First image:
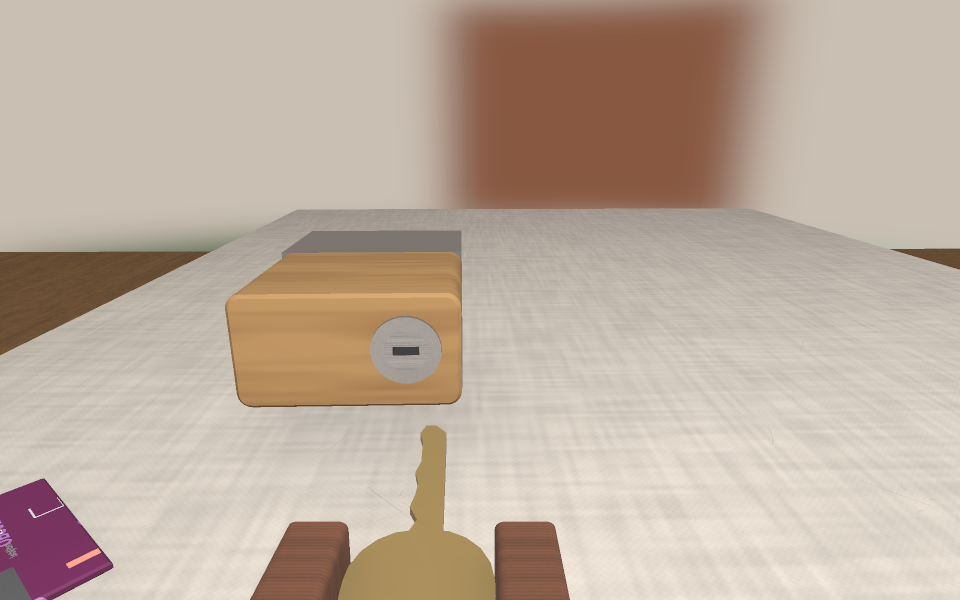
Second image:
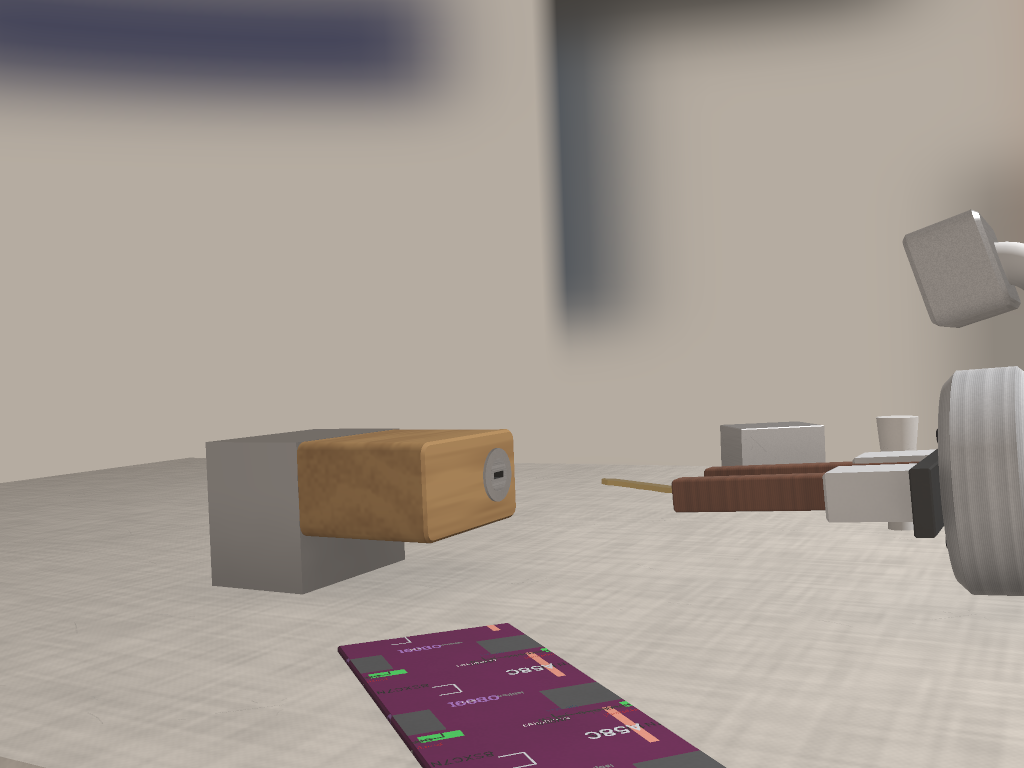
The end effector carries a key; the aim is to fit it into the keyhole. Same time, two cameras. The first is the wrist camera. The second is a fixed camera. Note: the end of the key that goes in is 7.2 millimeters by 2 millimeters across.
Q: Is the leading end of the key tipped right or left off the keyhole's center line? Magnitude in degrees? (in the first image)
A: left, 1°
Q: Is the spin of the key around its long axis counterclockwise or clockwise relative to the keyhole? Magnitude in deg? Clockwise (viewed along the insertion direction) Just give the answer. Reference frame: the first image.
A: 0°
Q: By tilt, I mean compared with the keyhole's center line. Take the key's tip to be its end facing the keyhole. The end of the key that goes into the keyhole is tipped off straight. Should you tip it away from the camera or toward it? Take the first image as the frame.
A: away
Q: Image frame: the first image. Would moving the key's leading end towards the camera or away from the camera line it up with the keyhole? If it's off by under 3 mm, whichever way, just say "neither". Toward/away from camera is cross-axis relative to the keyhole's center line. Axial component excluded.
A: neither
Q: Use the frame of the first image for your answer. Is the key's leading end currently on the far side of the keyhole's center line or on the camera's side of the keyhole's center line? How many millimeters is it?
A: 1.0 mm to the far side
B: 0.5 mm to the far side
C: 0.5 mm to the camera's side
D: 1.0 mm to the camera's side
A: A
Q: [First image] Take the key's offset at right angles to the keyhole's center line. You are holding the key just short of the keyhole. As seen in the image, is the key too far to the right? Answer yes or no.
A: Yes
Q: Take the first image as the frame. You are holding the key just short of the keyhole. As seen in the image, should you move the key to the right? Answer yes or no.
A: No
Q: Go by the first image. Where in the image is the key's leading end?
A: (431, 428)
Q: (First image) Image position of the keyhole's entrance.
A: (405, 351)
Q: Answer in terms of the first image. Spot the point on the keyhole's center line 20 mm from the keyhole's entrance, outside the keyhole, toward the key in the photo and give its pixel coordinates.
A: (398, 379)
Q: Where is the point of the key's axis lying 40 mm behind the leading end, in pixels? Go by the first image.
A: (420, 571)
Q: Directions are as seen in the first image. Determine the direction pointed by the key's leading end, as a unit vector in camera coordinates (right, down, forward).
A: [-0.03, -0.38, 0.92]
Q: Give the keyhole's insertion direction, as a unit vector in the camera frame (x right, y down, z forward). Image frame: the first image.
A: [-0.03, -0.29, 0.96]
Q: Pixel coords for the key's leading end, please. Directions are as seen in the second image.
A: (602, 481)
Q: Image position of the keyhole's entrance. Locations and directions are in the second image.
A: (498, 474)
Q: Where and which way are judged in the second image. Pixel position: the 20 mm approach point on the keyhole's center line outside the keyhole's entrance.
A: (543, 475)
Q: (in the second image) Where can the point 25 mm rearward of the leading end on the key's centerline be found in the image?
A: (663, 488)
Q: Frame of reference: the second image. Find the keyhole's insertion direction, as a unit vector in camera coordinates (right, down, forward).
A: [-0.88, 0.02, 0.47]
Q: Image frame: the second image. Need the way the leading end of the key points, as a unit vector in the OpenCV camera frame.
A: [-0.88, -0.07, 0.47]
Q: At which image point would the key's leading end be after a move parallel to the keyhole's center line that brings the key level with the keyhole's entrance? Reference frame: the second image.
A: (510, 478)
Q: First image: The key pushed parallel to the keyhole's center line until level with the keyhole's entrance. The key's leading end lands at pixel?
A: (438, 359)
